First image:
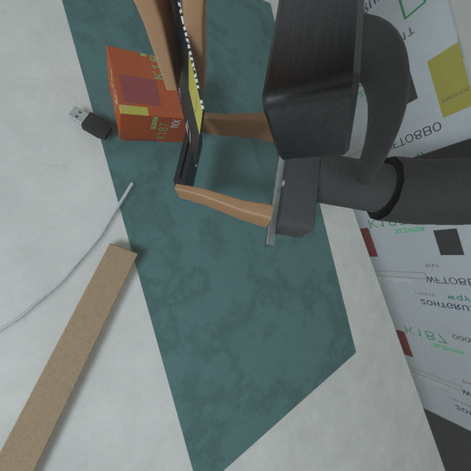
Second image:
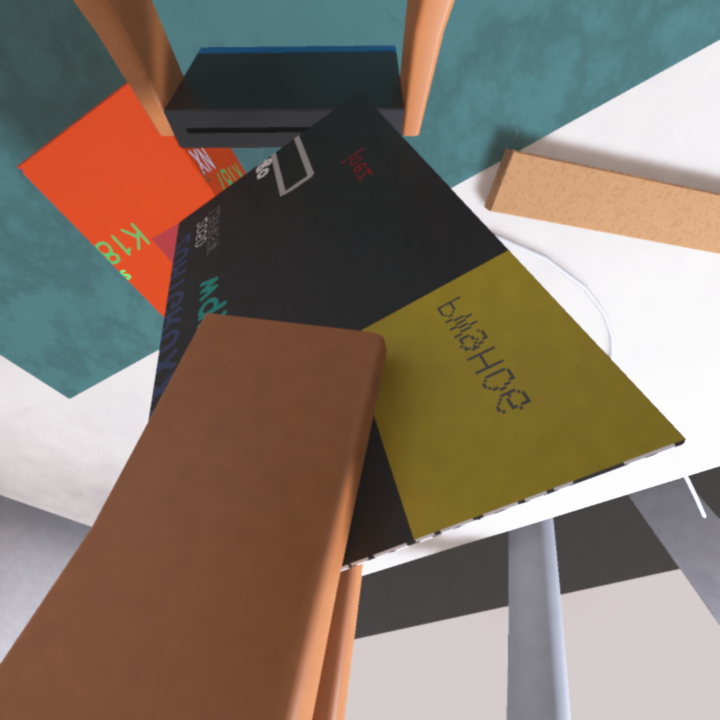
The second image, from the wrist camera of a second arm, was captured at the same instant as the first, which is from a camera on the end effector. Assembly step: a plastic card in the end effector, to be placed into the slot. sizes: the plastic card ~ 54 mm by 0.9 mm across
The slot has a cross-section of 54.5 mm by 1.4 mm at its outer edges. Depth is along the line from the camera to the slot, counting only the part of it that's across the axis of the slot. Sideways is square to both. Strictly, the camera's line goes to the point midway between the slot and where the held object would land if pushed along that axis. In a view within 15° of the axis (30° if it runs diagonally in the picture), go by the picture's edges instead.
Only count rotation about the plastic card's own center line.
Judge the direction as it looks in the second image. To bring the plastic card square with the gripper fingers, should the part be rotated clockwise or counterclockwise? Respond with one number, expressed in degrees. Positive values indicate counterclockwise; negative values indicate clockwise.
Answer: -13
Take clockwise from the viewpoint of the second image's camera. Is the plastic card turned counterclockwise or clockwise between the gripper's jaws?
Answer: Counterclockwise
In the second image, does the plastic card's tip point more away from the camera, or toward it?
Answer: Away
